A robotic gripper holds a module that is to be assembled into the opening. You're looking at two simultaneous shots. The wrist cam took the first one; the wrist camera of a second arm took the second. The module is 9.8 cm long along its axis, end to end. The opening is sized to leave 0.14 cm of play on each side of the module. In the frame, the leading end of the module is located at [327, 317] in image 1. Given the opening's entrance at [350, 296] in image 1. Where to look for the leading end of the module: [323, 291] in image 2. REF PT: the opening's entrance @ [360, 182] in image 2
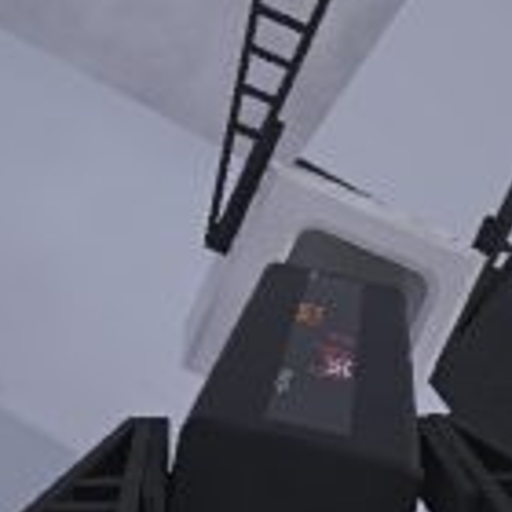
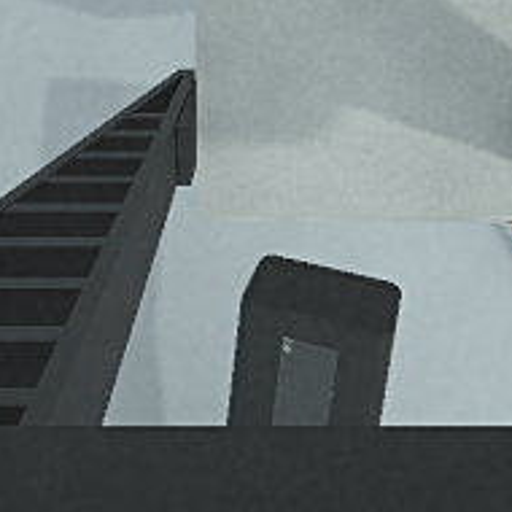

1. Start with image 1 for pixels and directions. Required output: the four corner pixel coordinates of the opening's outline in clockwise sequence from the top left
[304, 222], [436, 281], [394, 368], [263, 311]
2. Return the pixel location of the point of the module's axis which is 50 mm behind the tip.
[312, 392]
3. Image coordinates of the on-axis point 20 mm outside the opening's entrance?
[362, 313]
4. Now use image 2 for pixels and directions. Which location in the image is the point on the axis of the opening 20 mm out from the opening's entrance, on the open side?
[358, 288]
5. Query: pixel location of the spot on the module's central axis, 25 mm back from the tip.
[307, 406]
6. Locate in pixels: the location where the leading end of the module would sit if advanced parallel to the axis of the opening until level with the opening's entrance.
[324, 175]
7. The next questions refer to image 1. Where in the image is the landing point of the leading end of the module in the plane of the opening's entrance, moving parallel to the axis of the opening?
[317, 298]
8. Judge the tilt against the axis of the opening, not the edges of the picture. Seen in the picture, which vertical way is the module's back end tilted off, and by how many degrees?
Down, 3°
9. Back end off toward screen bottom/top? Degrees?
Toward screen bottom, 3°
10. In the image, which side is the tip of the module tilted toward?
Right
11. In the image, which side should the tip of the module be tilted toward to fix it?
Left
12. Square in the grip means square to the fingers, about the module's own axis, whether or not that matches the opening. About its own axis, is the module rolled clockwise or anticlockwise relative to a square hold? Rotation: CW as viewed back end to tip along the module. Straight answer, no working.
clockwise
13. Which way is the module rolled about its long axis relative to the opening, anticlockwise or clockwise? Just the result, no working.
anticlockwise
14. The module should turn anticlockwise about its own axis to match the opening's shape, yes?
no
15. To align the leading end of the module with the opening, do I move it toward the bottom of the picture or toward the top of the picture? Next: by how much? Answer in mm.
up, 0.4 mm
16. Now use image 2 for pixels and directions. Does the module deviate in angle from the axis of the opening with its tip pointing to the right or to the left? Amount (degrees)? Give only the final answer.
right, 7°
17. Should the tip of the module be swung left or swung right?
It should be swung left.
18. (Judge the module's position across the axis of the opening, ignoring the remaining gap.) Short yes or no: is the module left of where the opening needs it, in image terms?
Yes
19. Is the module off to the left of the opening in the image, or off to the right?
It's off to the left.
